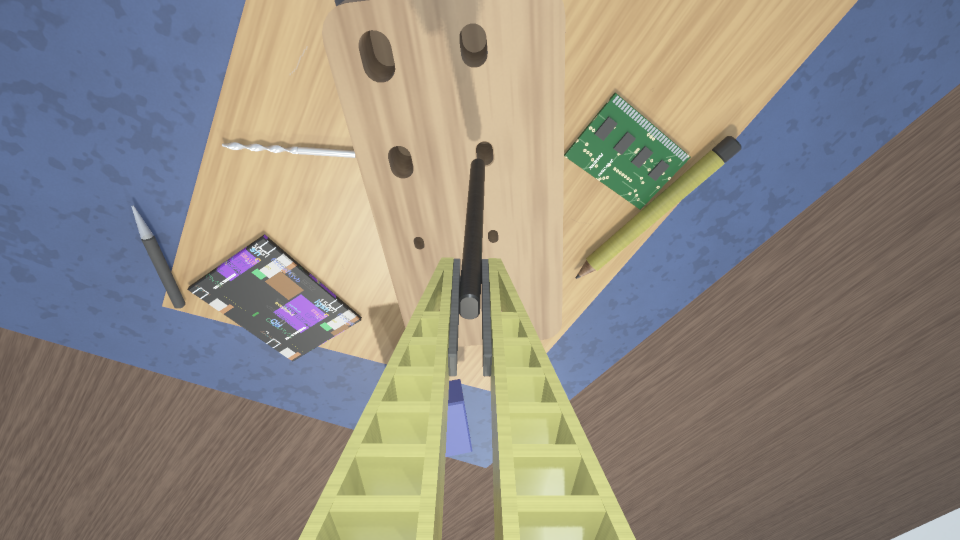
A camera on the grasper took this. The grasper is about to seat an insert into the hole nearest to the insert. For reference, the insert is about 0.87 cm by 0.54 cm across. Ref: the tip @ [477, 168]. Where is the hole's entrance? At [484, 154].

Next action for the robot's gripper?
Swing the insert's back end 2.0 degrees right, pivoting on its tip. Twist it 7.0 degrees counterclockwise, as seen from its back end. Shift the insert 0.0028 m right. Then push it straight in.
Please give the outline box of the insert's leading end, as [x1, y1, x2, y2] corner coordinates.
[472, 159, 483, 177]
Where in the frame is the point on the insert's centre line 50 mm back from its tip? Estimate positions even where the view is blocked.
[472, 250]
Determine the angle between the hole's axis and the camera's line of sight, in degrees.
24.0 degrees
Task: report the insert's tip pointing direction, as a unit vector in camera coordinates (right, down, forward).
[0.03, -0.64, 0.77]
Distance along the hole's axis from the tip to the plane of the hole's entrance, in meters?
0.0137 m
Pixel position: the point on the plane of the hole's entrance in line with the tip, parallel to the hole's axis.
[477, 153]
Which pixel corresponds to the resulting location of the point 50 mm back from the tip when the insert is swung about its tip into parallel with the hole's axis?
[478, 246]
